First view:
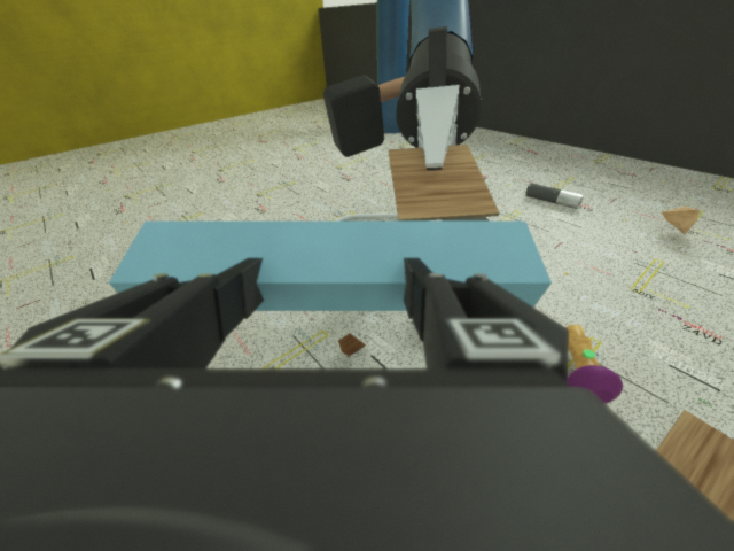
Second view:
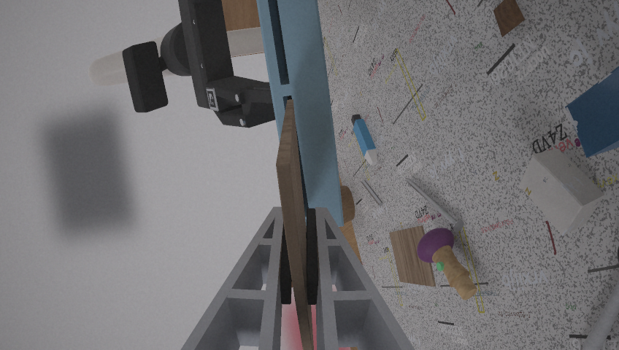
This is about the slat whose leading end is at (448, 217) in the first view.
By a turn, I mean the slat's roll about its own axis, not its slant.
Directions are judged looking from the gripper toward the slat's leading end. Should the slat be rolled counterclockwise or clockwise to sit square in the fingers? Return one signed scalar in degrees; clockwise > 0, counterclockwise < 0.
6

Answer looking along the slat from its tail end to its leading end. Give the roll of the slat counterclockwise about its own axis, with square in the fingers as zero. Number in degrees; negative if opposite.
6

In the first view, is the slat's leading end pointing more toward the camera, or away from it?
toward

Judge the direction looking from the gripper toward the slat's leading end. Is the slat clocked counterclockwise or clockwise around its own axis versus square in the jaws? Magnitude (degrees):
counterclockwise, 6 deg
